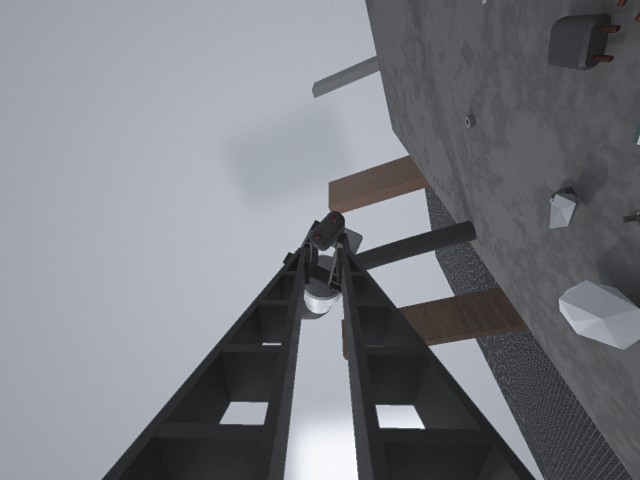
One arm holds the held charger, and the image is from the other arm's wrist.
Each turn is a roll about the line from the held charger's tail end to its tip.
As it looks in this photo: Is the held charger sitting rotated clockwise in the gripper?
Yes
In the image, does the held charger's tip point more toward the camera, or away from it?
Toward
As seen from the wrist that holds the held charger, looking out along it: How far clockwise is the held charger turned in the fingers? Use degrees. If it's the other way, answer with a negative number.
-18
